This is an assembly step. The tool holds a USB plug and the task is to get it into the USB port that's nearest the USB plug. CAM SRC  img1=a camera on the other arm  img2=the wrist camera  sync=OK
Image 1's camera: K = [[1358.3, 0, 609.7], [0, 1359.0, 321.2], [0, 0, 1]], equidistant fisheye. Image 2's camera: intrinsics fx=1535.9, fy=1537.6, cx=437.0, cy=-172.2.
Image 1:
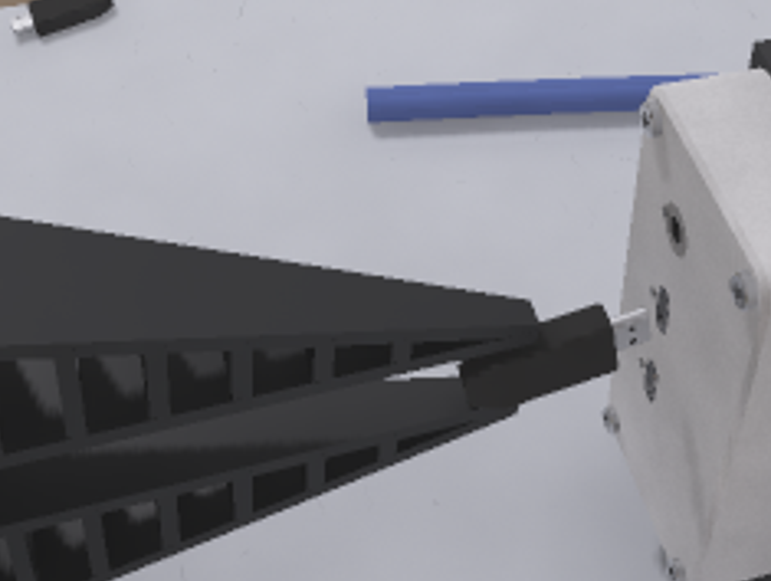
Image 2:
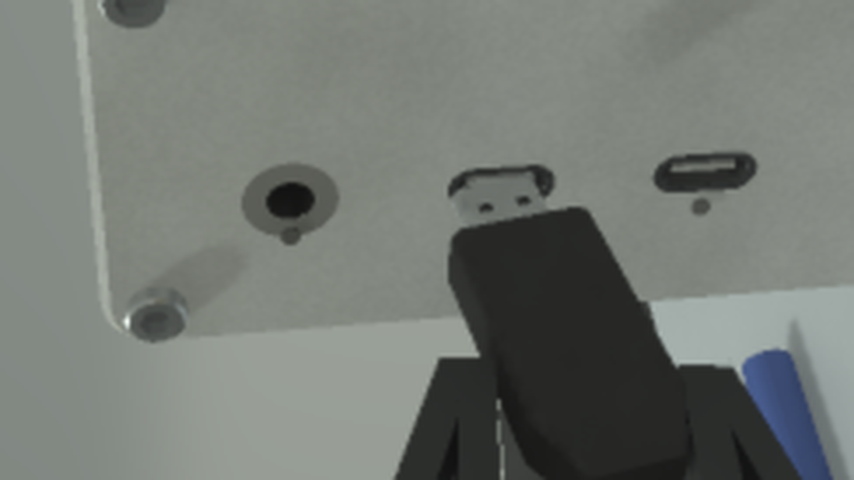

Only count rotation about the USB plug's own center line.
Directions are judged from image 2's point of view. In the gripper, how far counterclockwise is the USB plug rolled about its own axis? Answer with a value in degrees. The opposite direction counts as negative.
0
